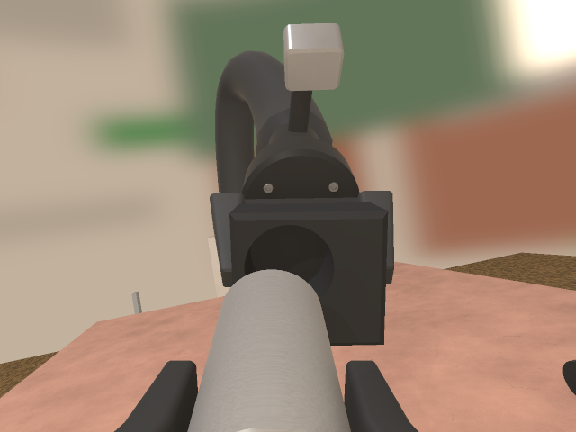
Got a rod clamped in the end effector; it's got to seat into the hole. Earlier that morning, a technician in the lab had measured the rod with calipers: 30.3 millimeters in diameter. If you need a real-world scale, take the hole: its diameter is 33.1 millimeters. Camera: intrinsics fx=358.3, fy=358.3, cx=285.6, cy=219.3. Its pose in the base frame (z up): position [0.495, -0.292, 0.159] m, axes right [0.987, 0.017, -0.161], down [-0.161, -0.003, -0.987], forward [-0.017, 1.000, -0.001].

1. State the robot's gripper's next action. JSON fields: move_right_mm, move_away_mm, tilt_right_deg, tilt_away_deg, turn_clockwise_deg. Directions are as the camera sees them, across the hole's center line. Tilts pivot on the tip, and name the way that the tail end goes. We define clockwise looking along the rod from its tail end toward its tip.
{"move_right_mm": 5.8, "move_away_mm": -6.4, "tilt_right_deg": -1, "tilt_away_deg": -8, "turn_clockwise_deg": 0}
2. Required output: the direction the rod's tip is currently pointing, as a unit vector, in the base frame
[0.00, 0.96, 0.29]
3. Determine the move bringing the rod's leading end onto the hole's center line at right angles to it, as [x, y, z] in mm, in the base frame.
[6.8, -0.8, 5.2]
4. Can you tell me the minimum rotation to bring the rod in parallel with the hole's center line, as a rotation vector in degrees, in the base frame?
[-8, 0, 0]
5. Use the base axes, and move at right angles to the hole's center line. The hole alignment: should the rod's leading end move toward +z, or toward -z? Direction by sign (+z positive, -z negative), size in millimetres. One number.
5.2
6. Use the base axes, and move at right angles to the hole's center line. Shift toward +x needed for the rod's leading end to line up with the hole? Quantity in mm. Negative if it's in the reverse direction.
6.8
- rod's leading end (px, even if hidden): (271, 312)
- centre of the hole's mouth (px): (289, 269)
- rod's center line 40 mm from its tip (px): (269, 421)
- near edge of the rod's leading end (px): (271, 272)
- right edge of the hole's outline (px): (334, 269)
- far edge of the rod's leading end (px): (271, 348)
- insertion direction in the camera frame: [-0.01, -0.16, 0.99]
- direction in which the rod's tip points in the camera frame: [-0.03, -0.29, 0.96]
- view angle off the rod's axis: 32 degrees
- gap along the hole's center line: 23.4 mm
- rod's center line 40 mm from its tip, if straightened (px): (265, 397)
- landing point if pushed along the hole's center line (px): (273, 285)
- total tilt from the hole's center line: 8 degrees
